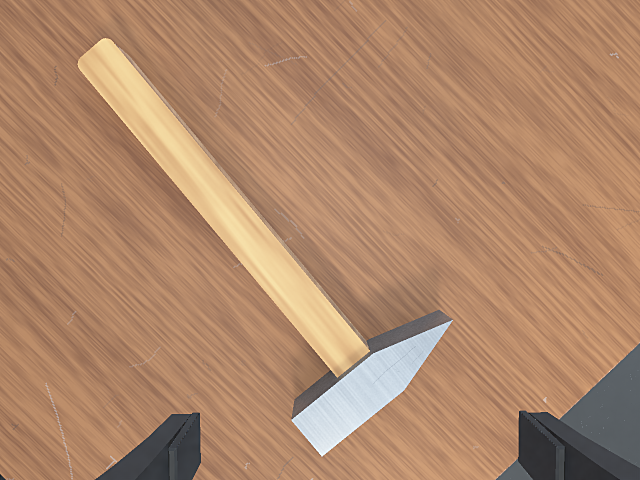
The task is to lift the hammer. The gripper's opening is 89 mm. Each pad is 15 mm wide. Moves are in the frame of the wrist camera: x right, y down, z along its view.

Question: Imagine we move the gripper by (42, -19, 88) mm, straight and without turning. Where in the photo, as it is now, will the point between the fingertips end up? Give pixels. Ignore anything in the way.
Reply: (427, 313)

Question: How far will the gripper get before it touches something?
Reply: About 92 mm

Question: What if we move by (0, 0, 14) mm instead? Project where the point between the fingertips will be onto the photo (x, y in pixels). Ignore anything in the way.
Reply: (354, 414)

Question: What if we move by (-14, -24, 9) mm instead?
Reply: (309, 342)

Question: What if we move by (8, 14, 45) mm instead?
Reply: (368, 417)

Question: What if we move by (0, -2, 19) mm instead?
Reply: (353, 404)

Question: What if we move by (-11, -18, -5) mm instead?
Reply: (320, 377)

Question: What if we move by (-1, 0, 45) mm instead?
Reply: (345, 381)
